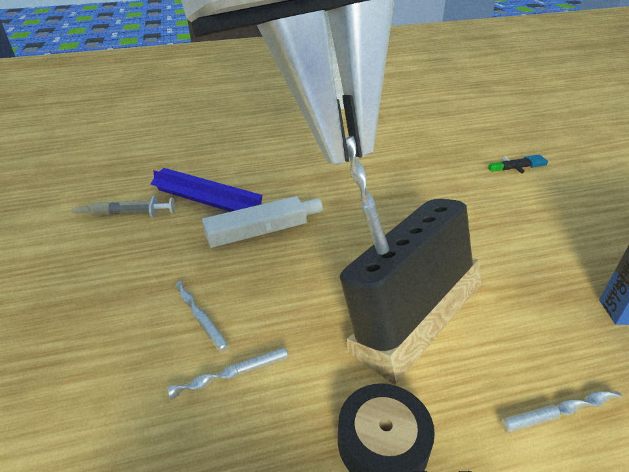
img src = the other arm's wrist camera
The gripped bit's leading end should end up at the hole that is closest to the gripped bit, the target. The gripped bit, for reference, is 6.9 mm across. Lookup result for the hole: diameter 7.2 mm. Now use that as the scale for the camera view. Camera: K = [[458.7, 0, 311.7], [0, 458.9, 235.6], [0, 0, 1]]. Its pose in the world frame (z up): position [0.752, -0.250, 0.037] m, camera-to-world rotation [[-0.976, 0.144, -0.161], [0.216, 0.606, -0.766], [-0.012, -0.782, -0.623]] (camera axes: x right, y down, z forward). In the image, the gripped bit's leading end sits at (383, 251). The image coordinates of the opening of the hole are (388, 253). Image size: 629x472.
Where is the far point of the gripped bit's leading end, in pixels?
(382, 248)
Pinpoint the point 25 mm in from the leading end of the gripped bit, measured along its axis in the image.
(370, 212)
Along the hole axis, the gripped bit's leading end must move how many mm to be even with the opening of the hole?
2 mm
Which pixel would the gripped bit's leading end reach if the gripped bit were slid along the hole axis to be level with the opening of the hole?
(384, 254)
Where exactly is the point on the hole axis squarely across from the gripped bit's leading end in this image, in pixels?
(387, 250)
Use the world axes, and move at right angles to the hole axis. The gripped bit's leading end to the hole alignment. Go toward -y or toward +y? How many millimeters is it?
0 mm
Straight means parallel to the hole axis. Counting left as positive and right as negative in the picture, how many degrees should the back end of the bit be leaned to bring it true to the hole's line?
-5°
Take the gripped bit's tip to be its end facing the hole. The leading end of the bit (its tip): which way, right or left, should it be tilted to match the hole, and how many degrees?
Left, 5°
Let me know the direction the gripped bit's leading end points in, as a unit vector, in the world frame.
[-0.29, 0.19, -0.94]
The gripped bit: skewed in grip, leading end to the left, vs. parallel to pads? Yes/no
No
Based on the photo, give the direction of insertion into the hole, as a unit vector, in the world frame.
[-0.18, 0.25, -0.95]
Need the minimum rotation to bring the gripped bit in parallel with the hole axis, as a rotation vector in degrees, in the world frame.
[3, -6, -2]
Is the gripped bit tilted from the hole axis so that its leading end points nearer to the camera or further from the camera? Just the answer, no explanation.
Further
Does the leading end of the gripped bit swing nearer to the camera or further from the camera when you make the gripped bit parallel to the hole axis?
Nearer
